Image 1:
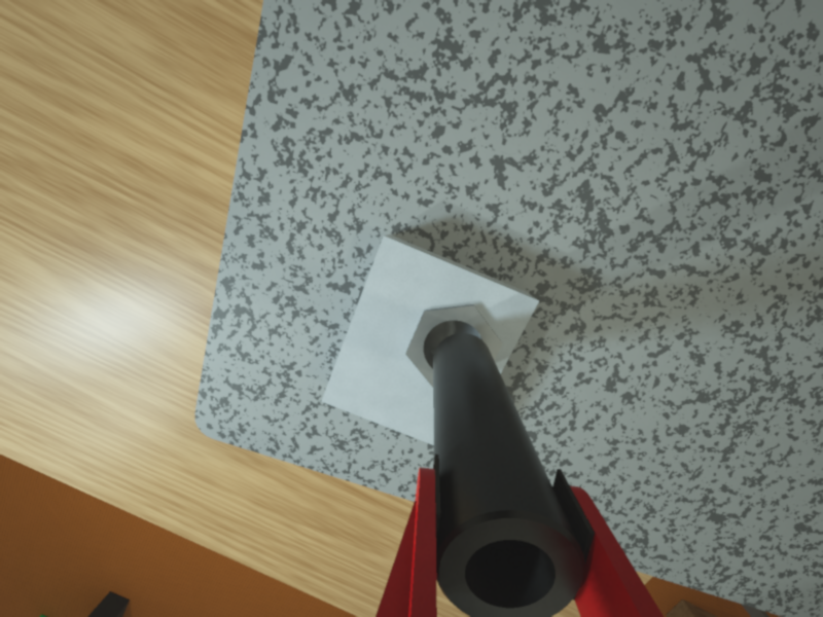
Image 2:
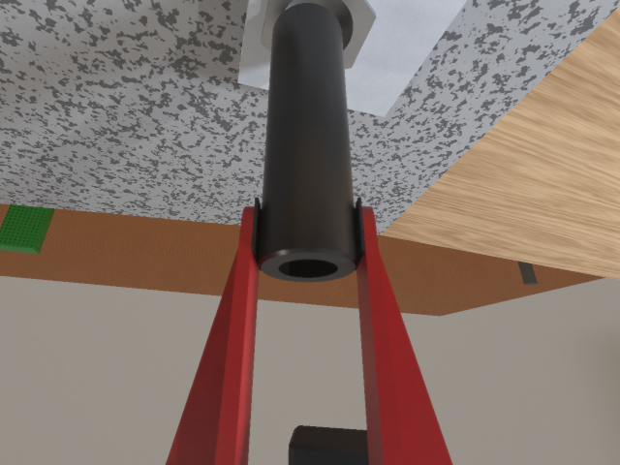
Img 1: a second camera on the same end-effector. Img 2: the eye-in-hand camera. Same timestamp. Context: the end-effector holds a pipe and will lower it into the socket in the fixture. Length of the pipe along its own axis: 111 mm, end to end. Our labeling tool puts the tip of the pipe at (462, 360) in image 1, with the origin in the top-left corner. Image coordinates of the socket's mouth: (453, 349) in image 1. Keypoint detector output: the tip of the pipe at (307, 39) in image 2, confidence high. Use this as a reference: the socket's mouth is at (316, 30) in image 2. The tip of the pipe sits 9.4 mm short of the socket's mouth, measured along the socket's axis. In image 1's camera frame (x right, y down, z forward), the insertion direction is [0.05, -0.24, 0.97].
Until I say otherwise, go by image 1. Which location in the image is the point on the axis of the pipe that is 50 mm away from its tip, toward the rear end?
(473, 412)
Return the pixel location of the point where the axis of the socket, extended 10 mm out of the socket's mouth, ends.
(454, 355)
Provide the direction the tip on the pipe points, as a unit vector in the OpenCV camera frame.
[0.05, -0.24, 0.97]
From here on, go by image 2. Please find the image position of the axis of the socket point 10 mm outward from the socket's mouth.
(316, 44)
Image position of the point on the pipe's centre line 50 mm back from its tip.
(307, 122)
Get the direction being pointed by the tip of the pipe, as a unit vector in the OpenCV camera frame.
[0.00, -0.91, 0.42]
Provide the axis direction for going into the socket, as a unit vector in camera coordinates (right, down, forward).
[0.00, -0.91, 0.42]
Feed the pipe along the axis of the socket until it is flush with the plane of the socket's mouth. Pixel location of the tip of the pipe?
(307, 25)
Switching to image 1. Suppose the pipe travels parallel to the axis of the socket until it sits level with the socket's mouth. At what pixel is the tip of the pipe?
(460, 353)
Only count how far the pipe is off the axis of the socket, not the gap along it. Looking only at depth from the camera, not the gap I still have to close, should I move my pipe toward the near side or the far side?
Toward the near side.
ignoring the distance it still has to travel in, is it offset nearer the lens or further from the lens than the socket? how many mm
further from the lens, 3.7 mm
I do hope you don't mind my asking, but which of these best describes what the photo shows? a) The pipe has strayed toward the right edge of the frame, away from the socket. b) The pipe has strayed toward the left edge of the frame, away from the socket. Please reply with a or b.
a
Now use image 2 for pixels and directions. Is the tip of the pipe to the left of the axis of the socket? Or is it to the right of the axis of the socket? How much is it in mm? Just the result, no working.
left, 4.4 mm
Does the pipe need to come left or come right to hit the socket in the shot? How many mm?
Right, 4.4 mm
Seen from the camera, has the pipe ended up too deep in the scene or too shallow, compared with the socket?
Too shallow
